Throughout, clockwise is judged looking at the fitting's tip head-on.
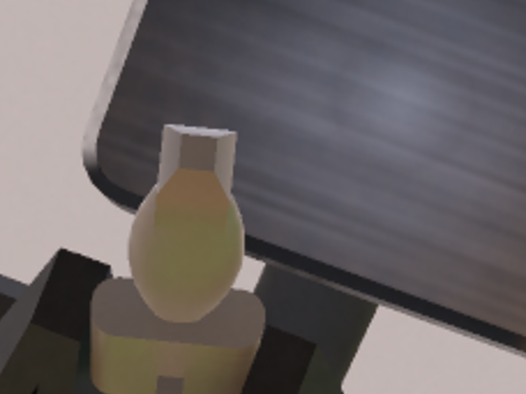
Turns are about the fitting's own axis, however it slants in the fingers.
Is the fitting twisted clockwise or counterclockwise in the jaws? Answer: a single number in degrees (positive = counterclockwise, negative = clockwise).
15.3
